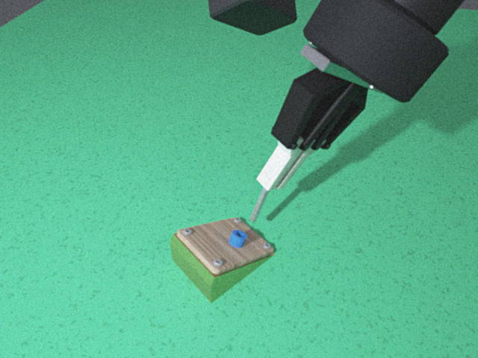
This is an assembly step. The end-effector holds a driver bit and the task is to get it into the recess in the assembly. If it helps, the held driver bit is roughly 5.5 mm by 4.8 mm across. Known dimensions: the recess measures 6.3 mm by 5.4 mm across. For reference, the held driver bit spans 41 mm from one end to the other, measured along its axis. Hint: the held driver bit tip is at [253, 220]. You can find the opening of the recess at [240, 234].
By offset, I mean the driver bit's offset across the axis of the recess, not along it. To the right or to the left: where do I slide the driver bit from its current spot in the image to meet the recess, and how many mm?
To the left, 4.3 mm
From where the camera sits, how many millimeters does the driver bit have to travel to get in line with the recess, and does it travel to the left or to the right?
4.3 mm, to the left
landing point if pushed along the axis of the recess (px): [250, 225]
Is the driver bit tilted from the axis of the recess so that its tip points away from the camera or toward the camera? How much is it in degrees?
1.9 degrees toward
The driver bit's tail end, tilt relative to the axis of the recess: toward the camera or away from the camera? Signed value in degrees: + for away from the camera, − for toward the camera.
1.9
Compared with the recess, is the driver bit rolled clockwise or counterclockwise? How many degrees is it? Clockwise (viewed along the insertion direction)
Can't tell exactly from this view: probably between 43.0 degrees clockwise and 14.0 degrees counterclockwise. I'd look again from closer, or from another side.
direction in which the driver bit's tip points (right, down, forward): [-0.35, 0.87, 0.36]
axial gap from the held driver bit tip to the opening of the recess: 4.9 mm
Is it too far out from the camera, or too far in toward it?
Too far out from the camera, 17.4 mm.
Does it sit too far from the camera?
Yes.
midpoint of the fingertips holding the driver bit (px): [270, 183]
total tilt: 2.2 degrees
